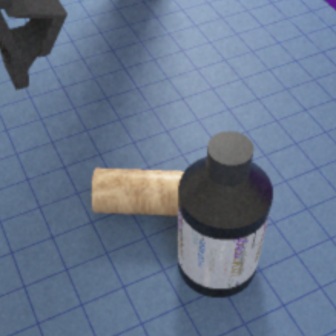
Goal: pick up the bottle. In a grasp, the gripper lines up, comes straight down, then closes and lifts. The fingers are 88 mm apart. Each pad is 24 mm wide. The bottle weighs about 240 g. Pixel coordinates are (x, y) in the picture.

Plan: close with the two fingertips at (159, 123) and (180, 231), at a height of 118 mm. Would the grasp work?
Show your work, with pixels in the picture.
Way in: clear.
Between the pads: nothing. They close 12 mm to the side of it.
Answer: No
